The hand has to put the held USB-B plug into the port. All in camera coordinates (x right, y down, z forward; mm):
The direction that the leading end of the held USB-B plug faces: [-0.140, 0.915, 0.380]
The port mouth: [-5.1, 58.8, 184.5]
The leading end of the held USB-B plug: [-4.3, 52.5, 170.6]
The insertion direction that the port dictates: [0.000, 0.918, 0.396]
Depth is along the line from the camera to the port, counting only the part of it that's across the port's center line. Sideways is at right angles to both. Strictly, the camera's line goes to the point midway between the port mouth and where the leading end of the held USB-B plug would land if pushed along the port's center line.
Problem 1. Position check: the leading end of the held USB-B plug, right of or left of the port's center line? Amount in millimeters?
0 mm

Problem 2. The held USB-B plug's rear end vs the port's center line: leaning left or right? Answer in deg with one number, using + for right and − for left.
8

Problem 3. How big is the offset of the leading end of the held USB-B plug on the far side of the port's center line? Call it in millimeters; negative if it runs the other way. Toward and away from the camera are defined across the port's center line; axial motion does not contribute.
-10
